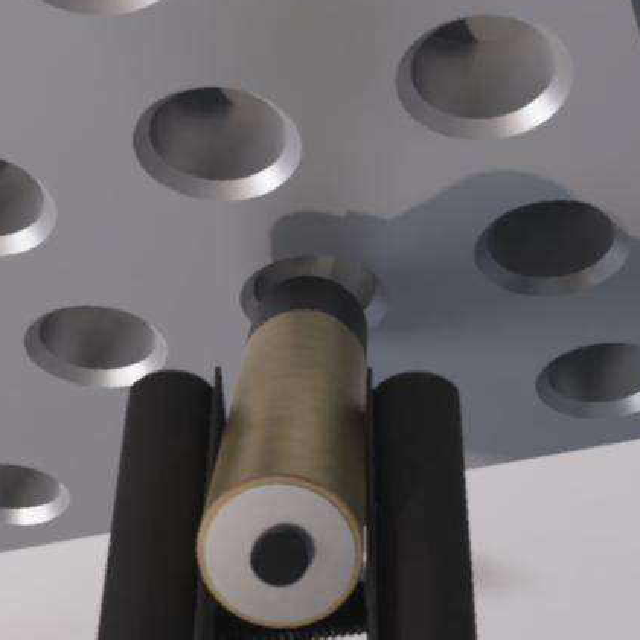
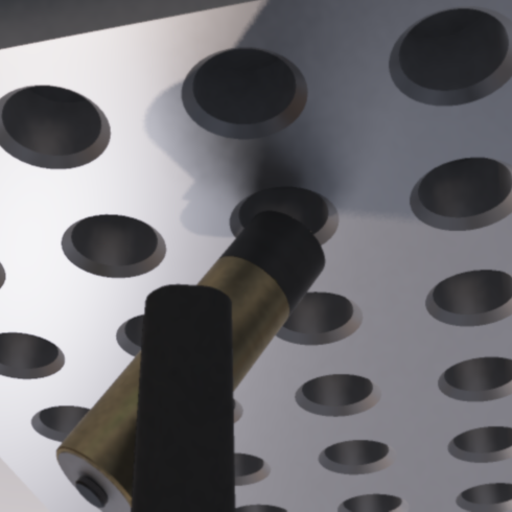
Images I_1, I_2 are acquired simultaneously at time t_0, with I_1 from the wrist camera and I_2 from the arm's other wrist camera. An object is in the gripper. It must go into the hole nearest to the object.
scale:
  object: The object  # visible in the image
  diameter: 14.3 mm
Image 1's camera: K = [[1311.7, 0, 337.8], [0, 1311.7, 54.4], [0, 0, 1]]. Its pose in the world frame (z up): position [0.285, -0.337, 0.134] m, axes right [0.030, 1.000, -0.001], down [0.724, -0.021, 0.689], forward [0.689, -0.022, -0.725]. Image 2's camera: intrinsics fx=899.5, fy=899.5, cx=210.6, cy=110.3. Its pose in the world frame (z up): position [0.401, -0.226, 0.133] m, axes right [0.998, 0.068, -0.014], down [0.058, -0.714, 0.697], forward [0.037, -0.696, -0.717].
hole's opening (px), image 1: (314,301)
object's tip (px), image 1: (309,330)
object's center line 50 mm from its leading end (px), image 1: (279,553)
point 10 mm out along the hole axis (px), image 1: (312,370)
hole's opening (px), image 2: (284,222)
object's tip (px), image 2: (288,243)
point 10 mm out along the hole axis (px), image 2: (286,271)
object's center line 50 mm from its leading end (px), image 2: (94,487)
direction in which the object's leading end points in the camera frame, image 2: [0.56, -0.56, 0.61]
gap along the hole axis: 4 mm
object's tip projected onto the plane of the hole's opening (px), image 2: (287,224)
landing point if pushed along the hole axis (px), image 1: (309,304)

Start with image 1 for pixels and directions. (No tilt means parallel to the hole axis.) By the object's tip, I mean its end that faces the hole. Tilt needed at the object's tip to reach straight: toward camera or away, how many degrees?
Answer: Toward, 33°

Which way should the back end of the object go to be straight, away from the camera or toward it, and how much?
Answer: Away from the camera, 33 degrees.

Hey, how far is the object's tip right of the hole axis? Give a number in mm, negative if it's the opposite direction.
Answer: -1

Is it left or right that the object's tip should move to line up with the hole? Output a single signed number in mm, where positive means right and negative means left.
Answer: 1

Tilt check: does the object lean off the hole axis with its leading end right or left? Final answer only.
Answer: right

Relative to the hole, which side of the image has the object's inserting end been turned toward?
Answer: Right

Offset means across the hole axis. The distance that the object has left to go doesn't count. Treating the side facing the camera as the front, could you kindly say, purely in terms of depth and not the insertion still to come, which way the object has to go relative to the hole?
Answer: Toward the front

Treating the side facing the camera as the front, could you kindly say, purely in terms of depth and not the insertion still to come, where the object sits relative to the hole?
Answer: Behind it

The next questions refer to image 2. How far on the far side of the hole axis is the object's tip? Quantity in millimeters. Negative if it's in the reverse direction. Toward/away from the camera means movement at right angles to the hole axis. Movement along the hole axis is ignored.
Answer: 1
